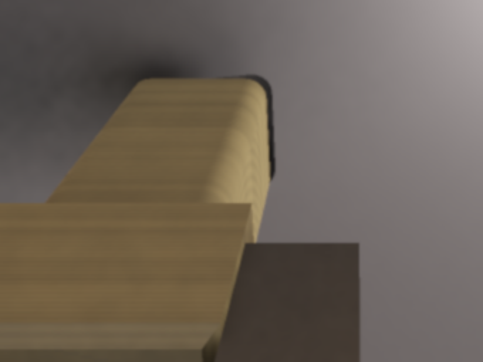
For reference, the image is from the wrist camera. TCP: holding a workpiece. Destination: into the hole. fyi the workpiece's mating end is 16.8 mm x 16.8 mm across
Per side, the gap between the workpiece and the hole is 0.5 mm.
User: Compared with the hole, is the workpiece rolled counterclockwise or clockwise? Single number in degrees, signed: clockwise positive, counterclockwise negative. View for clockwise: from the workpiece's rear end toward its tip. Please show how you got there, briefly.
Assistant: Across its tip, its midline runs from [137, 138] to [268, 138]
Matched to the hole, that would run from [137, 138] to [268, 138]
So it's rolled about 0°
So: 0
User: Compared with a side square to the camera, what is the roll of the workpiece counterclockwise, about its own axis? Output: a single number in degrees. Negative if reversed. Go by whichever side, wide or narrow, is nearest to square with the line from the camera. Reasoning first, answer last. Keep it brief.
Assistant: Across its tip, its midline runs from [137, 138] to [268, 138]
Square to the camera, that would run from [141, 112] to [262, 163]
So it's rolled about 26° counterclockwise
So: 26
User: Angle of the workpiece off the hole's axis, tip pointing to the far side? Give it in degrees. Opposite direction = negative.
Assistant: -1
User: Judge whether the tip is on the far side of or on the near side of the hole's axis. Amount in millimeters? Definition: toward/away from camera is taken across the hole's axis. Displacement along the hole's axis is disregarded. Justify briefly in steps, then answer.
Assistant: Tip at [202, 138], hole at [210, 138]
Gap along the axis ≈ 6.5 mm
Pushed straight in, it lands at [200, 118]
Its miss has a component of 21.4 px to the near side
Scale that way ≈ 6.66 px/mm
Offset = 21.4 / 6.66 = 3.2 mm
So: near side, 3.2 mm
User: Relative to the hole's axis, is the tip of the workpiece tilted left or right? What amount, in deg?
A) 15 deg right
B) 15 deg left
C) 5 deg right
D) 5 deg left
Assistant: A
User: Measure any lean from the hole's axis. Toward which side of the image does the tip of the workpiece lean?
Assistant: Right
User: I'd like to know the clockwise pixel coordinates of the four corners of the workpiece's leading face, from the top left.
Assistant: [131, 77], [265, 77], [270, 195], [143, 195]
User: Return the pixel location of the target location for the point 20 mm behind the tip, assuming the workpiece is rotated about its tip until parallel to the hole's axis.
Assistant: [212, 220]
